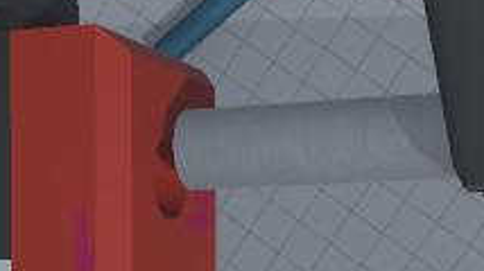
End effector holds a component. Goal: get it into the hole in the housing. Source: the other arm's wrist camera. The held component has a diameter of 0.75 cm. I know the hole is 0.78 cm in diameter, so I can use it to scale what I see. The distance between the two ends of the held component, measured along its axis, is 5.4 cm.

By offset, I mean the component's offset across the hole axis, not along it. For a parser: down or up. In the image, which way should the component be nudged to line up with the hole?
down
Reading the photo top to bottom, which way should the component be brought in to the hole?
Toward the bottom
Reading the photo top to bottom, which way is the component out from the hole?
Toward the top
